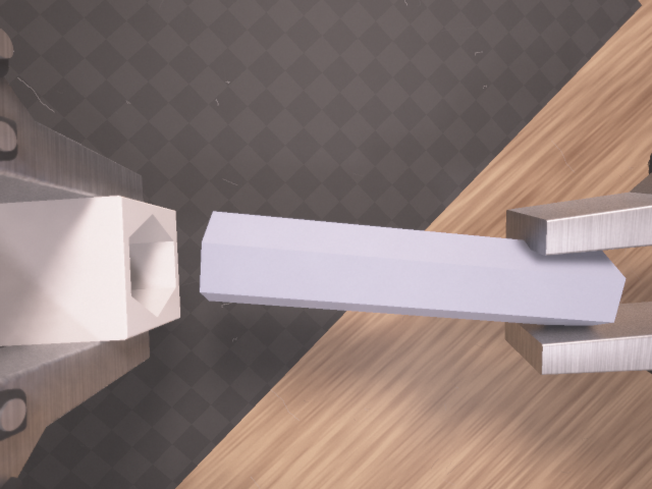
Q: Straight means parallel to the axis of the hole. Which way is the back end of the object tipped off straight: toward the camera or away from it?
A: The back end is tipped away from the camera.
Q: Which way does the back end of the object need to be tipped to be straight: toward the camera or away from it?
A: The back end needs to be tipped toward the camera.
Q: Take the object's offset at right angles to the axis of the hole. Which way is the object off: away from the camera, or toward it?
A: away
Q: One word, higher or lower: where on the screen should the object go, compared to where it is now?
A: lower
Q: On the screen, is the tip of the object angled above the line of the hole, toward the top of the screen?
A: Yes
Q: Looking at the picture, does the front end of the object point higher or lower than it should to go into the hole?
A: higher
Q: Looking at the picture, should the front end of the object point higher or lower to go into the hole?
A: lower
